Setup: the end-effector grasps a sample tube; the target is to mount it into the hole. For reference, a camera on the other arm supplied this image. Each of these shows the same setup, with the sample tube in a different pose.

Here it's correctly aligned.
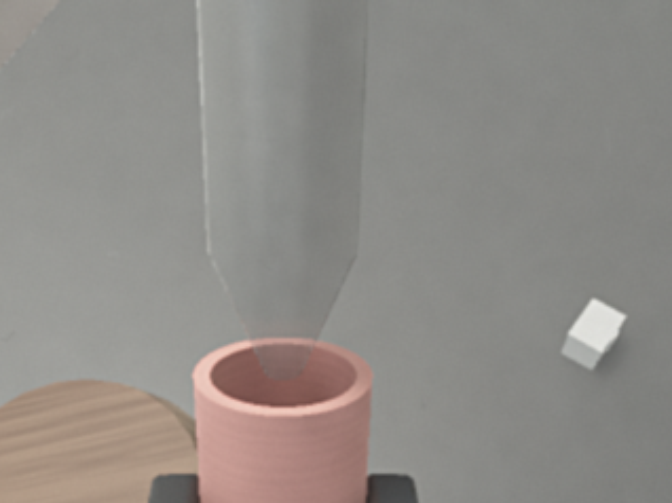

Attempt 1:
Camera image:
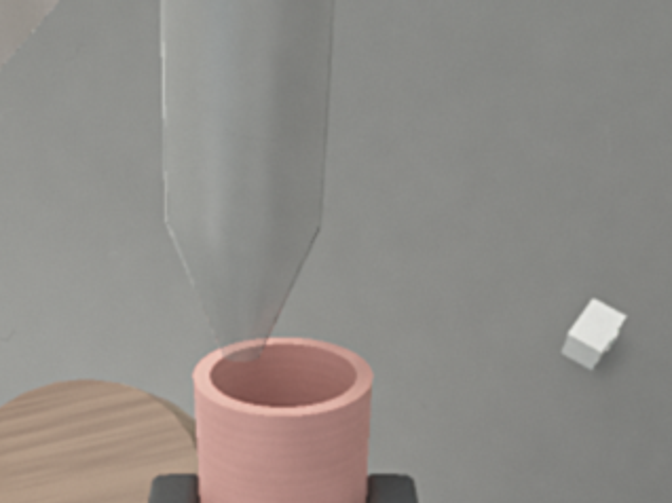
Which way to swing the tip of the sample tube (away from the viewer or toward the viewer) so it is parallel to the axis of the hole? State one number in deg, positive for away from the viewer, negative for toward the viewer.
4
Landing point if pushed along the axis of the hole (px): [241, 386]
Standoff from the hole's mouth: 5 mm

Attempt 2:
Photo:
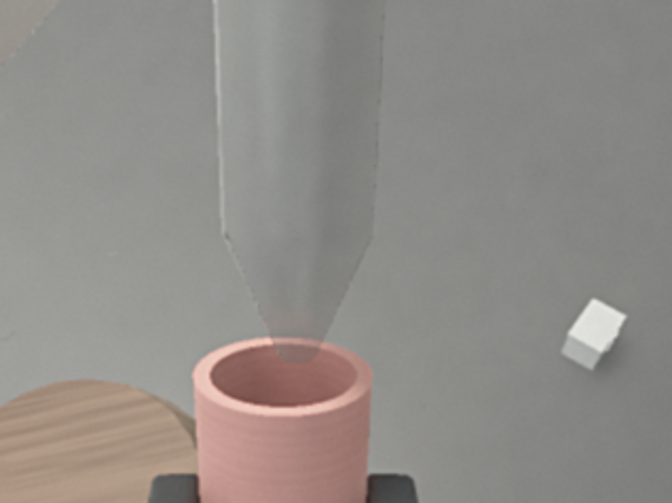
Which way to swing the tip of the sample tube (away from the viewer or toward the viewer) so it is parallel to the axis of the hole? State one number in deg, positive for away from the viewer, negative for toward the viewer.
0
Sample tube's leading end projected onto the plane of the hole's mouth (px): [297, 373]
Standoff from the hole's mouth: 3 mm

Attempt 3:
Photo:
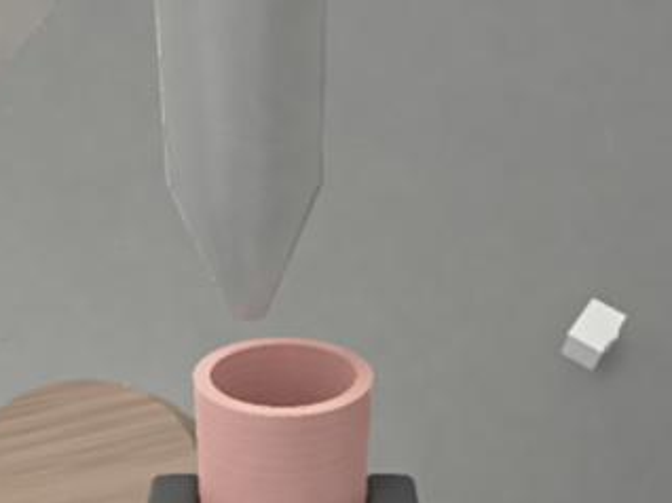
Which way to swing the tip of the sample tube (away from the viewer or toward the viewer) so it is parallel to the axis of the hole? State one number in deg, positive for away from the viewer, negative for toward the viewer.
0
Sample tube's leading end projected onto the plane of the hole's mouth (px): [249, 370]
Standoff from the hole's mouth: 9 mm

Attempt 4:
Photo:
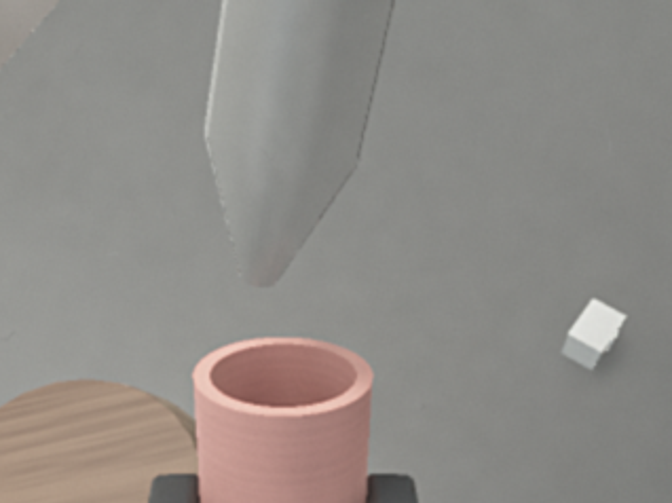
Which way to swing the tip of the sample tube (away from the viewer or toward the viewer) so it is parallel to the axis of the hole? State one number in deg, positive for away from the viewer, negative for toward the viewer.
-1
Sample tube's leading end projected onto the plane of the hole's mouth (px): [259, 365]
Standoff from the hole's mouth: 13 mm

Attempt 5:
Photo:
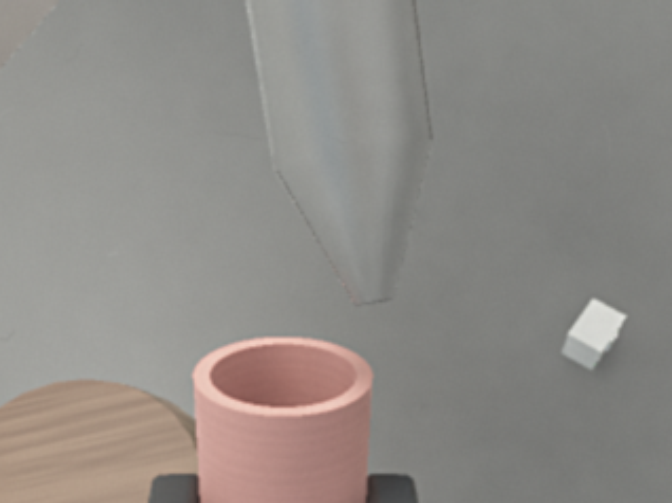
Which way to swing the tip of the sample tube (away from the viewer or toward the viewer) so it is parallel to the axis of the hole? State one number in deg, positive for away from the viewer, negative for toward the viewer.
19
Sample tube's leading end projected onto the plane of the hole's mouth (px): [369, 399]
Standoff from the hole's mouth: 14 mm

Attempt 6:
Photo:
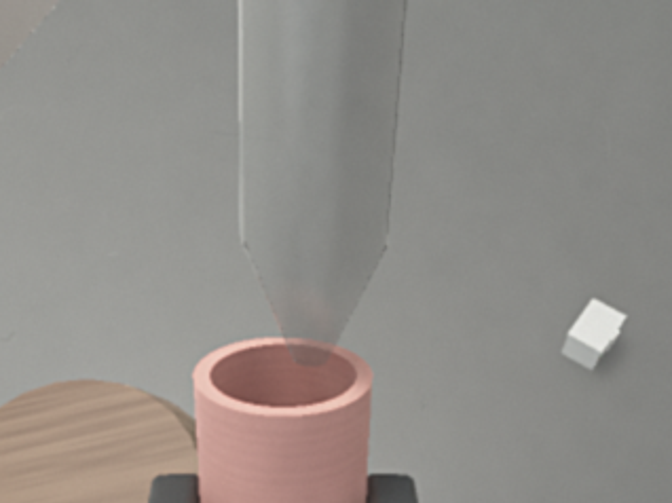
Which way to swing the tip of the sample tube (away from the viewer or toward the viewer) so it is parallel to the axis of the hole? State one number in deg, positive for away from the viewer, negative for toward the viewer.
-2
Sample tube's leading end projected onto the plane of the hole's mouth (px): [310, 360]
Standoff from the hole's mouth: 0 mm

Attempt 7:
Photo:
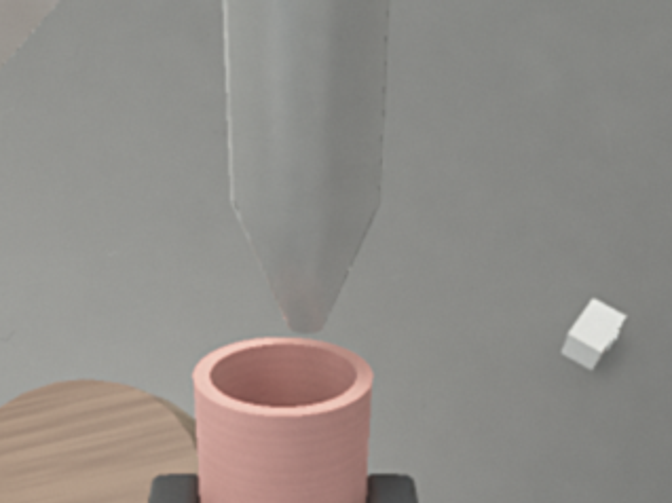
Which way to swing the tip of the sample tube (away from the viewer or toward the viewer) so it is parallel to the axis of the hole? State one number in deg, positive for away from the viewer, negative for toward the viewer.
0
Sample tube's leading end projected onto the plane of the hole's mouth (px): [305, 361]
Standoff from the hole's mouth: 6 mm
